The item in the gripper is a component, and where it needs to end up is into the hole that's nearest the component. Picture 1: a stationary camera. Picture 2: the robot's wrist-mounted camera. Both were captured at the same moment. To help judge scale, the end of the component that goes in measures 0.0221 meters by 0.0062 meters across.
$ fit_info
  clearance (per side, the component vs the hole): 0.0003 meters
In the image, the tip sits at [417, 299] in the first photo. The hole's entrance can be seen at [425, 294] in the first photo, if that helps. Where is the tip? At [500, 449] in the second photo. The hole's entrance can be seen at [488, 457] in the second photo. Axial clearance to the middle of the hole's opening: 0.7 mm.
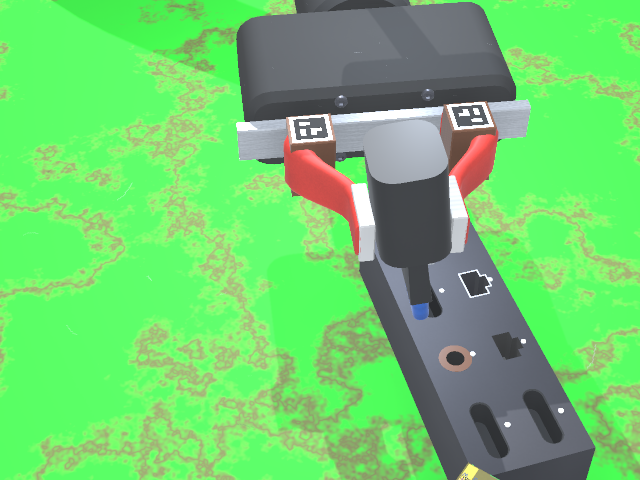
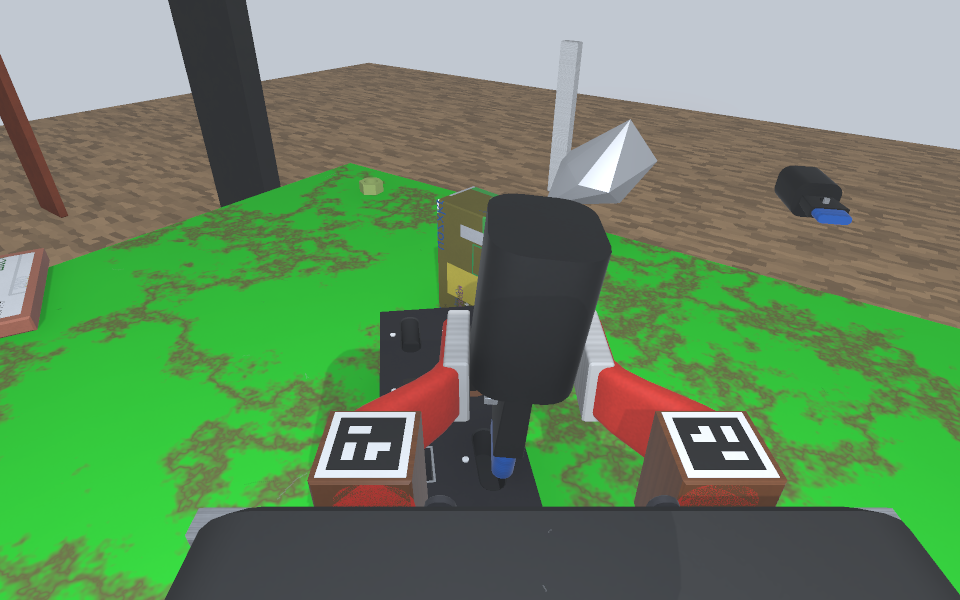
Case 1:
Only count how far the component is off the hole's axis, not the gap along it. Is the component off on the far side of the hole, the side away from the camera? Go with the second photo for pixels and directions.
Yes

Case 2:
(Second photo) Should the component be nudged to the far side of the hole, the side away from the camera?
No

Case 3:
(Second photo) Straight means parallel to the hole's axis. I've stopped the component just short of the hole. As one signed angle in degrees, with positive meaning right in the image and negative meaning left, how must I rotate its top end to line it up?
-6°

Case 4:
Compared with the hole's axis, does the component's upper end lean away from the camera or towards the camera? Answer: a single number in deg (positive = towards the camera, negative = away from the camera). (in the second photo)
1

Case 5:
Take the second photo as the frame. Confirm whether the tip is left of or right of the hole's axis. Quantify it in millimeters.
right, 3.6 mm

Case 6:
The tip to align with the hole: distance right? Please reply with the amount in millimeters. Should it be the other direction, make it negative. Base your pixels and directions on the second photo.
-3.6

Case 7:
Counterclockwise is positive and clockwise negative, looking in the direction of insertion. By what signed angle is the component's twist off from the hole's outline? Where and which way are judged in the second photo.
-9°

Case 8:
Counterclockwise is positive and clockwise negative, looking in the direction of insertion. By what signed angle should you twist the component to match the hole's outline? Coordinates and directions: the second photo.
+9°

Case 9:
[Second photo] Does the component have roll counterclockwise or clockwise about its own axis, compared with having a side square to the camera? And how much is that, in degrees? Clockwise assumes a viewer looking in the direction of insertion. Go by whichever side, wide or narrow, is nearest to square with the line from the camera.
counterclockwise, 11 degrees
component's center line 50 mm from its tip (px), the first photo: [409, 203]
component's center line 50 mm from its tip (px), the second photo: [528, 313]
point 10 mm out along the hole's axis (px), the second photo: [489, 433]
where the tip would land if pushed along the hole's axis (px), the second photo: [500, 450]
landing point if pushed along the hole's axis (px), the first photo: [416, 301]

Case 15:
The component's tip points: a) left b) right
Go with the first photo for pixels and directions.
b

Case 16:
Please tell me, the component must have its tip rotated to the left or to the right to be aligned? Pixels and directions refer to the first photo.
To the left.

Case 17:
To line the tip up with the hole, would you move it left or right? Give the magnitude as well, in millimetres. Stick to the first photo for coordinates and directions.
right, 3.0 mm

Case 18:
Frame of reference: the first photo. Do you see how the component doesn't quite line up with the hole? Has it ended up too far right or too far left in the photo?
It's ended up too far left.
